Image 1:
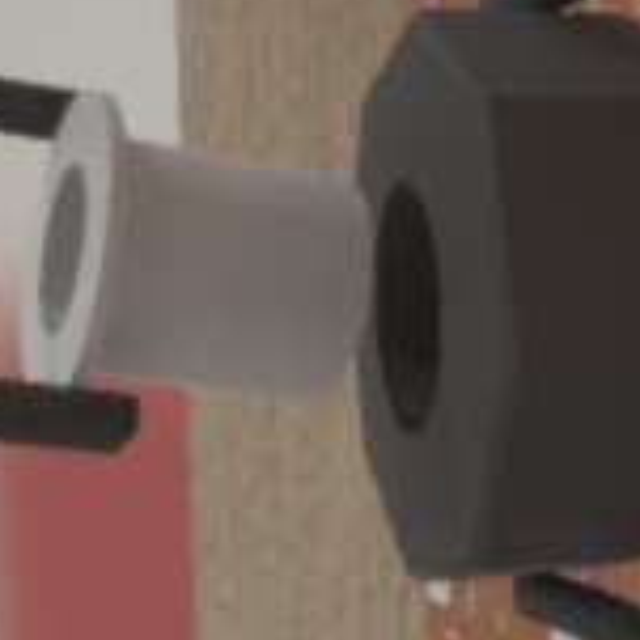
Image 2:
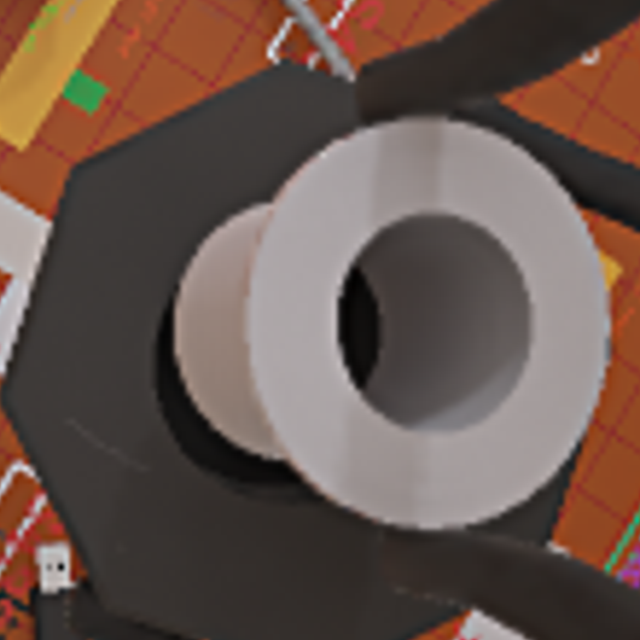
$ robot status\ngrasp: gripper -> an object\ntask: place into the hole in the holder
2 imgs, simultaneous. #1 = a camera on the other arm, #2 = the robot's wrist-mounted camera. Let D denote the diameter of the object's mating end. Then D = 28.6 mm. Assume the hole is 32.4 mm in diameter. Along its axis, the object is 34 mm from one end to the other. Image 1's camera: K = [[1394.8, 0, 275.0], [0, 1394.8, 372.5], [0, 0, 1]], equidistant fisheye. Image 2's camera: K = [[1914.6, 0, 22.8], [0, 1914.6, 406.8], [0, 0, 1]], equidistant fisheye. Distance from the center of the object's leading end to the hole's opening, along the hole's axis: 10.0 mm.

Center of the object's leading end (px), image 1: (321, 288)
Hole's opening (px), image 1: (404, 309)
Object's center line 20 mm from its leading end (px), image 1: (172, 266)
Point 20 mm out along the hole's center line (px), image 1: (247, 315)
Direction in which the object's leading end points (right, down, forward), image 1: [0.92, 0.12, 0.38]
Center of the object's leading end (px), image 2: (296, 330)
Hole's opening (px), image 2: (293, 364)
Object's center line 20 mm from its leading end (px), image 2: (374, 326)
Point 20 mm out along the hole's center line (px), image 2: (316, 370)
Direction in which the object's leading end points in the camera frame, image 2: [-0.26, -0.02, 0.97]
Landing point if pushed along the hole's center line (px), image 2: (285, 329)
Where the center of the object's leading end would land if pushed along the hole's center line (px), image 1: (398, 286)
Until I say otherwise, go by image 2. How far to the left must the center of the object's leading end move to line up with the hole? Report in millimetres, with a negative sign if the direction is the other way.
-0.9
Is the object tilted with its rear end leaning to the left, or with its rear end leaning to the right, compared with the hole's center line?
Right
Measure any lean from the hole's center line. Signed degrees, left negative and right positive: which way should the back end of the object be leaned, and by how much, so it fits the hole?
-16.1°
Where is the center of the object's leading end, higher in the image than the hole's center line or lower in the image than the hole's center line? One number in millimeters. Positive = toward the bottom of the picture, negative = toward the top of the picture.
-4.1
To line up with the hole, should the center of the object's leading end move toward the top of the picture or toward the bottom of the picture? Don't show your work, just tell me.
Down
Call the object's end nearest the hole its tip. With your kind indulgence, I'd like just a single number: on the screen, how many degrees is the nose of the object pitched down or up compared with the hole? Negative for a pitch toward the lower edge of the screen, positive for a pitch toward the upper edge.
-1.8°
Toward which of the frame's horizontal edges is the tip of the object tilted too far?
Toward the bottom edge
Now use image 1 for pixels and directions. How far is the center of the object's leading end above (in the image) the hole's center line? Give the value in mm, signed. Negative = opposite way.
3.0
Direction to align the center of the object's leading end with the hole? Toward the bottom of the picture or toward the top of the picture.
Down
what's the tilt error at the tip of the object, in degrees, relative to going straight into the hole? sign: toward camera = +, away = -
-12.9°
